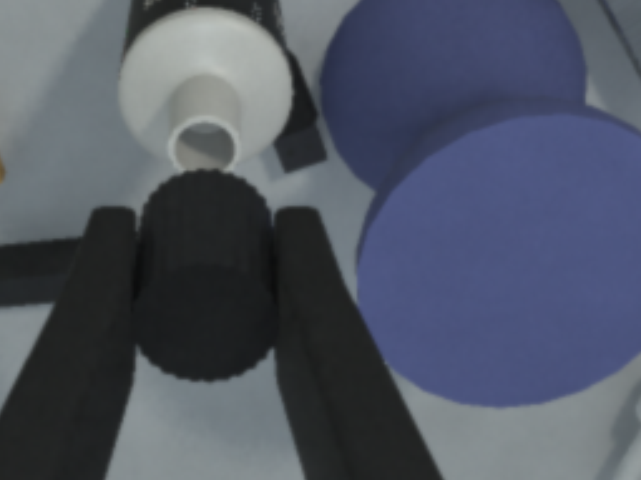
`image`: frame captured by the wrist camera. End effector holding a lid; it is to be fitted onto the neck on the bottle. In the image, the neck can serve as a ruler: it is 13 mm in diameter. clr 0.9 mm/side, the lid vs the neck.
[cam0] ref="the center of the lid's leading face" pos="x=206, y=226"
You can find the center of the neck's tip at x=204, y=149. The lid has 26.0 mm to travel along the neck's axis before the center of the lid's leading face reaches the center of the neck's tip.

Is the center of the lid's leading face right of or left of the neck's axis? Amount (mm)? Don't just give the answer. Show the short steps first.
Leading end at x=206, y=226, neck at x=204, y=149
Gap along the axis ≈ 26.0 mm
Pushed straight on, it lands at x=206, y=146
Its miss has a component of 1.5 px right
Scale that way ≈ 5.76 px/mm
Offset = 1.5 / 5.76 = 0.3 mm
So: right, 0.3 mm
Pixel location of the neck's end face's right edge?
x=242, y=149
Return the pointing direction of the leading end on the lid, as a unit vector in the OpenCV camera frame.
[0.01, -0.53, 0.85]
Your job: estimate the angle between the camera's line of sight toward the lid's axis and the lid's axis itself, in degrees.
32°
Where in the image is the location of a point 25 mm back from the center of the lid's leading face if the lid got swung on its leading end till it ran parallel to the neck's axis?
x=206, y=324
